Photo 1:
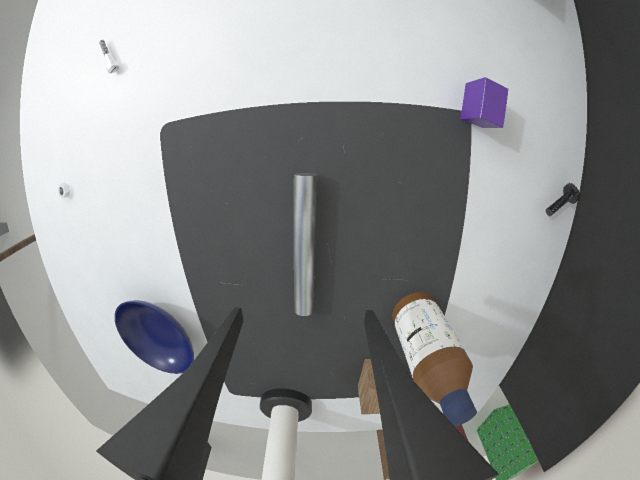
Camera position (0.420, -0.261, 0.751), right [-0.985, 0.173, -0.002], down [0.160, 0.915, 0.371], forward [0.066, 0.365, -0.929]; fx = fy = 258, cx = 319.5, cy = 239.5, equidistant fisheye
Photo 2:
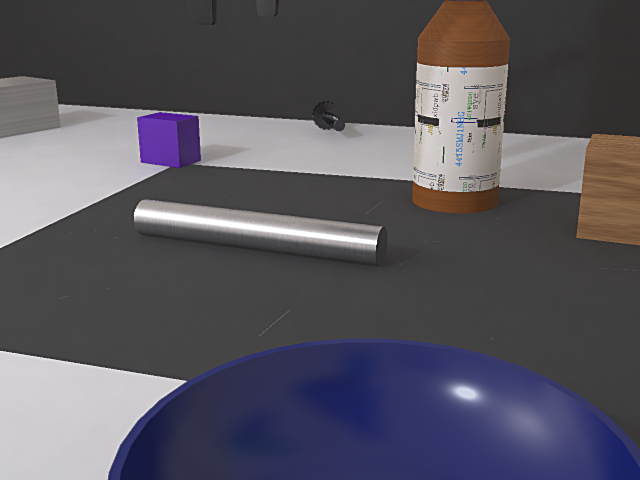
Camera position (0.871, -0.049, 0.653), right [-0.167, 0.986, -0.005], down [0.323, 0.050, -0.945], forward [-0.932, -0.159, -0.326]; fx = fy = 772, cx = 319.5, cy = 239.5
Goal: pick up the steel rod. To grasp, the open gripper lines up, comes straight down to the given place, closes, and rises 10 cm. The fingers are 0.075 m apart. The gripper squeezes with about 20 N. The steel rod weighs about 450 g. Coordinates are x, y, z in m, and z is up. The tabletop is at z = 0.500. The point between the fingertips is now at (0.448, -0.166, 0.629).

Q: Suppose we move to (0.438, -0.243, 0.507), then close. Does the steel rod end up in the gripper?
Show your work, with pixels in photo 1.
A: Open fingertips: (265, 164) and (344, 164)
Their height above the table: 0.007 m
Way in: clear.
Between the pads: nothing. They close 0.003 m to the side of it.
Answer: No

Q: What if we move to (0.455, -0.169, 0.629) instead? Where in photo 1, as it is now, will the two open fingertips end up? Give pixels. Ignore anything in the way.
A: (230, 310) and (352, 314)

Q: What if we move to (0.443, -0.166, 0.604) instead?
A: (258, 291) and (366, 292)

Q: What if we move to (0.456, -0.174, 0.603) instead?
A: (237, 282) and (345, 284)

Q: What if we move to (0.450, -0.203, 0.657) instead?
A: (198, 288) and (361, 292)
